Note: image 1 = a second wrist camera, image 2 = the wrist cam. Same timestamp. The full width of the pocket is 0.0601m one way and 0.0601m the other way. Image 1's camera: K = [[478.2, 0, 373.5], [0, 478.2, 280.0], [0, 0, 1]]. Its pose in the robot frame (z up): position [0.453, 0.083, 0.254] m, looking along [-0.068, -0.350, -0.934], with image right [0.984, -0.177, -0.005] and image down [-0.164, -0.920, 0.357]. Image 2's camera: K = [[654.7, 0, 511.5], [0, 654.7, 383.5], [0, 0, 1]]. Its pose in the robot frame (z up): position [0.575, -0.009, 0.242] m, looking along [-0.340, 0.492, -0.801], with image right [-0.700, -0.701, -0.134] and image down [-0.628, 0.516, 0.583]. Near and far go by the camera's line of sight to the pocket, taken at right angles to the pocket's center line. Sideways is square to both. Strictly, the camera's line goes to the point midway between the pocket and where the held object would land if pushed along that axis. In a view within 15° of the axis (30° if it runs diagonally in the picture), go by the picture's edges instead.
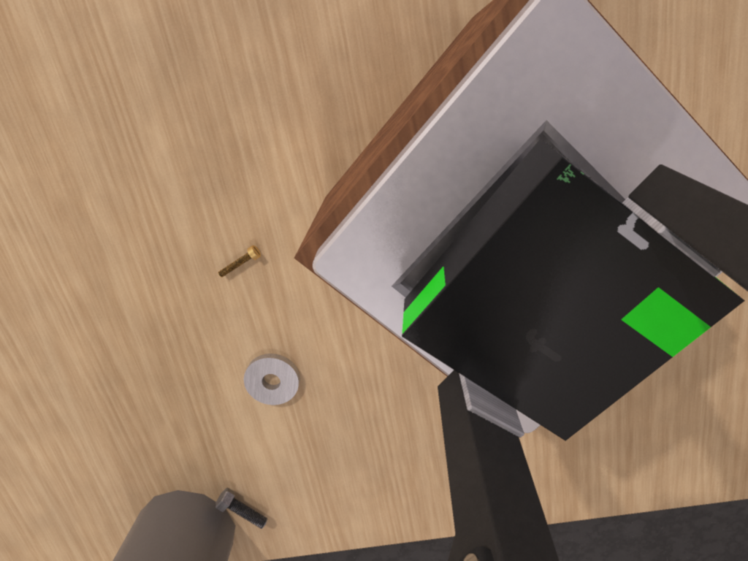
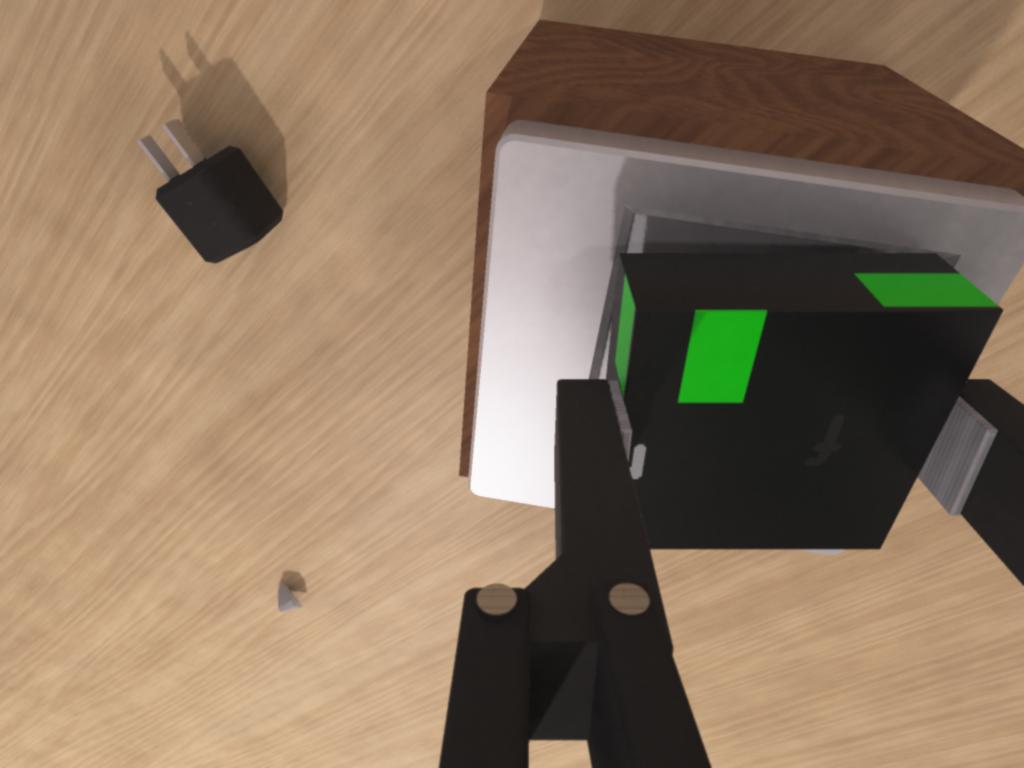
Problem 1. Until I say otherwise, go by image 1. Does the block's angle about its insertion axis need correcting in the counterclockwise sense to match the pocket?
No.

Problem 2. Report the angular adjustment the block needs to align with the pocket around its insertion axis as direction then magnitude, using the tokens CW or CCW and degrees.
CW 6

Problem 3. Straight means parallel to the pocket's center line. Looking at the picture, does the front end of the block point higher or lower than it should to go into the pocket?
higher

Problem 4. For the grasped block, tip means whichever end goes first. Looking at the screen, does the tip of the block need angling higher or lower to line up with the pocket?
Lower
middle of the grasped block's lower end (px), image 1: (545, 281)
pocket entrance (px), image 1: (539, 275)
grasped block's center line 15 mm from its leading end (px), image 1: (557, 307)
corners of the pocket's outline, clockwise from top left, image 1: (545, 130), (680, 265), (533, 393), (400, 285)
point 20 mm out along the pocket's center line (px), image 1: (562, 301)
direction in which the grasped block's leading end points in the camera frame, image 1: [0.09, -0.45, 0.89]
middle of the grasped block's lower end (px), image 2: (743, 379)
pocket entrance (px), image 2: (739, 365)
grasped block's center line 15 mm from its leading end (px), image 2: (765, 425)
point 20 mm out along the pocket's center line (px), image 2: (754, 422)
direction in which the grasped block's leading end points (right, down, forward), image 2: [0.00, -0.60, 0.80]
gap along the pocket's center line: 5.4 mm
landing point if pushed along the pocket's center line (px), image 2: (739, 365)
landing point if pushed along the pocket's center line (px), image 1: (539, 275)
